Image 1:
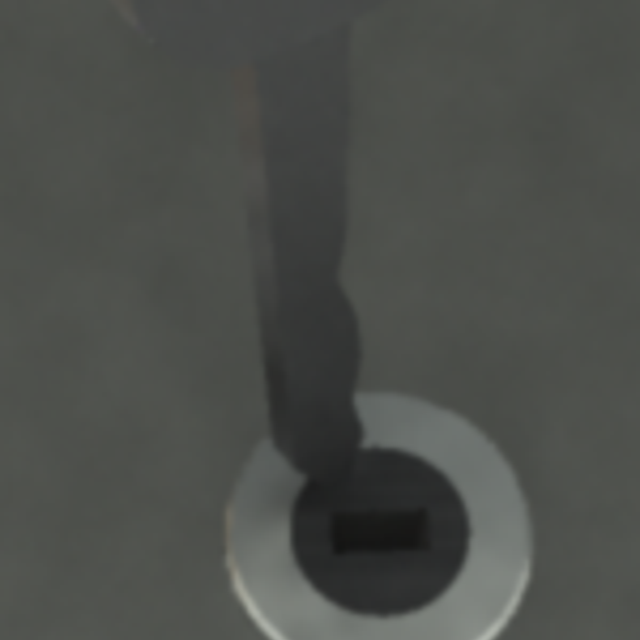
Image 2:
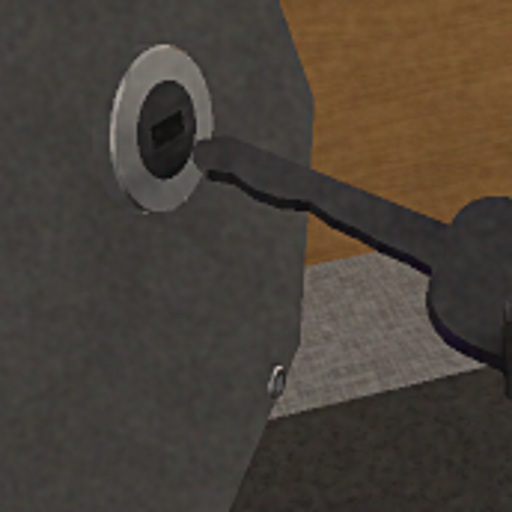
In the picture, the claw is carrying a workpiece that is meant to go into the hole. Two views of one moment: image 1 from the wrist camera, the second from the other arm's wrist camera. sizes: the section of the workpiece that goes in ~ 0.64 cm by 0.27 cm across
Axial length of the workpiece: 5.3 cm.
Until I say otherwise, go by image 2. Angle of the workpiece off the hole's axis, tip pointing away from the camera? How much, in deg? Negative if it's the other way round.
-13
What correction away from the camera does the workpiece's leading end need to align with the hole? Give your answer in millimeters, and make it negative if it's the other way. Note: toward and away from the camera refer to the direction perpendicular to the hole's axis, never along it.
-4.8
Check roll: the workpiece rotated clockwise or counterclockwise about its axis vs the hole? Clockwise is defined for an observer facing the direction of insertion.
Counterclockwise
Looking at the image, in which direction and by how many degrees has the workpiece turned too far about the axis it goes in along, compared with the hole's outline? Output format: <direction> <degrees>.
counterclockwise 30
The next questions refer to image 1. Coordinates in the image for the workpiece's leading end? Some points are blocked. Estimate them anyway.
(326, 469)
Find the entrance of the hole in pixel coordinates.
(380, 531)
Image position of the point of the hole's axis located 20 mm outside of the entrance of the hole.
(405, 402)
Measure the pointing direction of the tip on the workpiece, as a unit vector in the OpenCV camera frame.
[0.06, 0.56, 0.83]
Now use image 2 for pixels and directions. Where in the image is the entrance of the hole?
(167, 129)
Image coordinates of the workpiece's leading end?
(195, 151)
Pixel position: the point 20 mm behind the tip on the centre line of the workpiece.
(338, 210)
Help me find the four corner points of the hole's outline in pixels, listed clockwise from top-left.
(150, 127), (180, 109), (184, 131), (154, 150)
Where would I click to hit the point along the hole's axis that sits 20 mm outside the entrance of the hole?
(312, 138)
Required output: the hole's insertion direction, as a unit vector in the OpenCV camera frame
[-0.90, -0.02, 0.43]
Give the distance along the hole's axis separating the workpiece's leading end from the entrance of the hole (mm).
1.2 mm
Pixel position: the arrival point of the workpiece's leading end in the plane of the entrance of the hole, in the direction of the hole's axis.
(188, 150)
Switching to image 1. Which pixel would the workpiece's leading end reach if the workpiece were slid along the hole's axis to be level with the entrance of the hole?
(325, 476)
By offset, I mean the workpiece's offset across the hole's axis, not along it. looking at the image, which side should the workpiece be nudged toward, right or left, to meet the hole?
right
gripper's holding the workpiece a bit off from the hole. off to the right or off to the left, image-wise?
to the left
